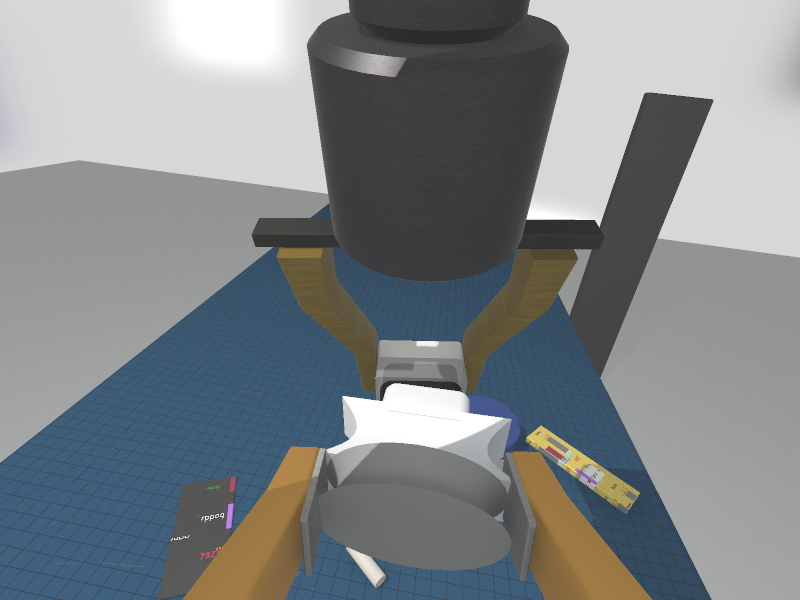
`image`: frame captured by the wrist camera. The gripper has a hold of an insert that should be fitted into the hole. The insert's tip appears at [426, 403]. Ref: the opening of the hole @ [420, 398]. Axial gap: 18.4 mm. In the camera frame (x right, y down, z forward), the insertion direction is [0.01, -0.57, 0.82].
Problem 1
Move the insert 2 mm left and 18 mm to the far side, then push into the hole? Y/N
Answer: No. Tilt the insert's back end 8 degrees right and 5 degrees to the far side, pivoting on its tip. Then make that move, and push it straight in.
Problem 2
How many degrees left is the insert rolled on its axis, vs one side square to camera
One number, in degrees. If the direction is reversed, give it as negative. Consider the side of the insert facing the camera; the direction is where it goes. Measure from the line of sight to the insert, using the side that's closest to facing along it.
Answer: +3
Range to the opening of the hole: 18.3 cm
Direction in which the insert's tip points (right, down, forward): [0.16, -0.50, 0.85]
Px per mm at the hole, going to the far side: 1.6
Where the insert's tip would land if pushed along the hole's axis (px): [424, 369]
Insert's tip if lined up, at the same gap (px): [421, 433]
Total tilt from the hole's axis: 10 degrees
